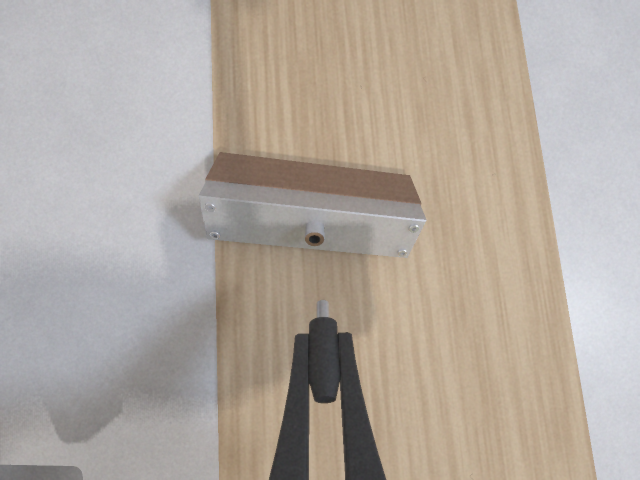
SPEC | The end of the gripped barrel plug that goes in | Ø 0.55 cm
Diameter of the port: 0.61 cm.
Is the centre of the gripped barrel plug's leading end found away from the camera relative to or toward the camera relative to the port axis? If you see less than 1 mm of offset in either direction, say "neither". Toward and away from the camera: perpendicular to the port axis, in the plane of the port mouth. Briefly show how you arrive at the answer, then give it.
Leading end at (322, 302), port at (314, 239)
Gap along the axis ≈ 35.8 mm
Pushed straight in, it lands at (322, 245)
Its miss has a component of 5.9 px away from the camera
Scale that way ≈ 1.35 px/mm
Offset = 5.9 / 1.35 = 4.4 mm
Answer: away
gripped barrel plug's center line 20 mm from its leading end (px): (323, 344)
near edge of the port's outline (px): (314, 235)
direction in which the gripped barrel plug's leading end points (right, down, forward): [-0.02, -0.70, 0.72]
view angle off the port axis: 44 deg
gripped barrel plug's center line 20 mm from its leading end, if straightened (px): (322, 344)
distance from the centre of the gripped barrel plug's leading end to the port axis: 6.1 mm
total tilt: 1 deg
